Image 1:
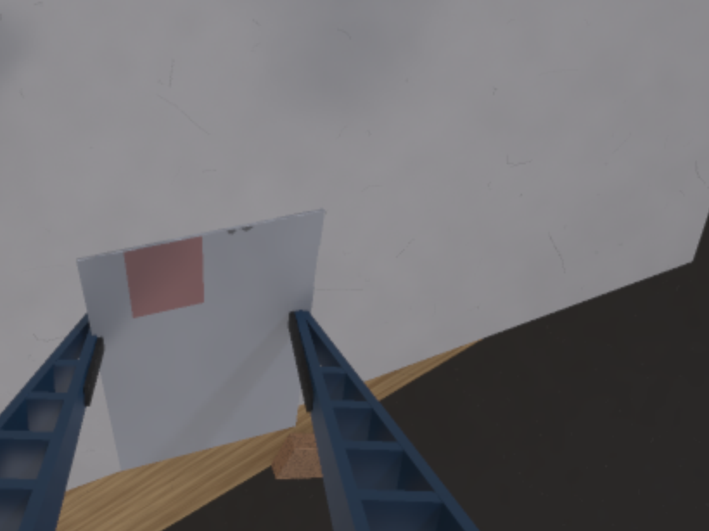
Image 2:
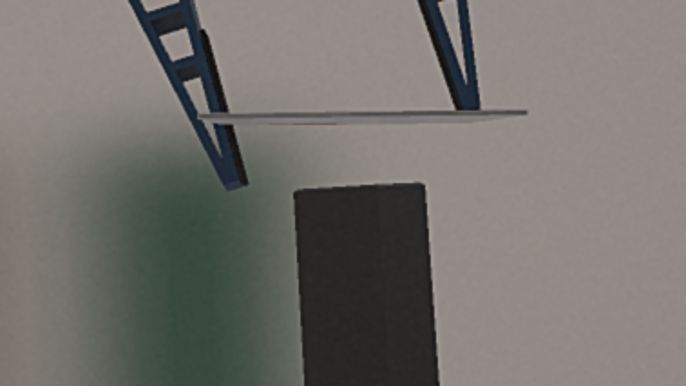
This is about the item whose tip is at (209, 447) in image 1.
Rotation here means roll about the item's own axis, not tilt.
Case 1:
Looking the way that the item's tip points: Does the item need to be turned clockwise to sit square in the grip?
yes
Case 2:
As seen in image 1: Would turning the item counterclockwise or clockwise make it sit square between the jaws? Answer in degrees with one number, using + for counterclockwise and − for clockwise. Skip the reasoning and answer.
-16
